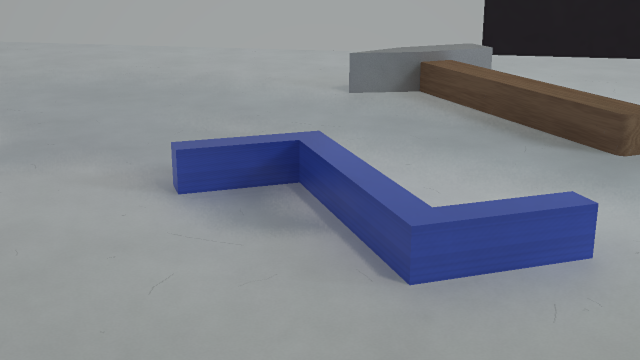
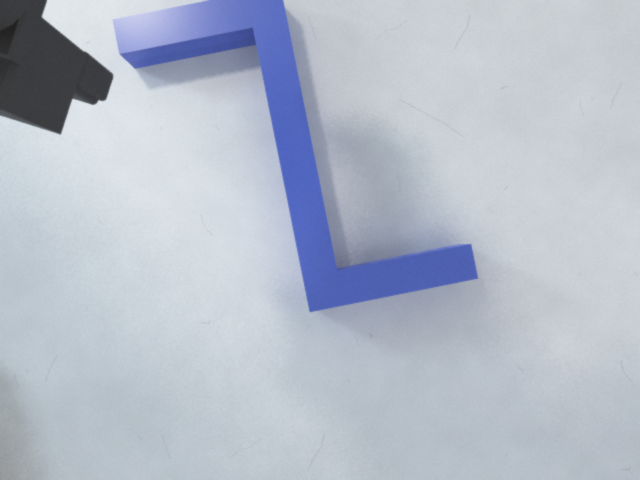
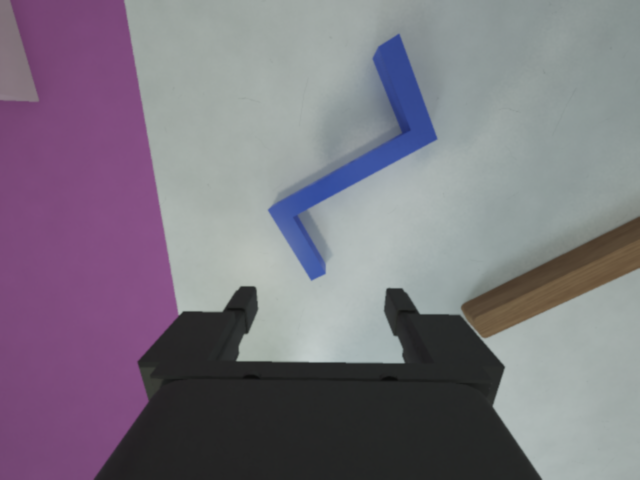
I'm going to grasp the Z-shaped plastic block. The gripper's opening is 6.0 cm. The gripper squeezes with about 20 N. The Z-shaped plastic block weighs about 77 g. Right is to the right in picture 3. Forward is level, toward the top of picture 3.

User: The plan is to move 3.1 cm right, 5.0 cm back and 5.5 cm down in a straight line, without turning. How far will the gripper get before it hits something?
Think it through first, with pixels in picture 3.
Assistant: Path of the gripper's tip: (321, 299) to (362, 316)
Height above the table: 12.0 cm to 6.4 cm
Nothing is in the way.
Answer: All the way
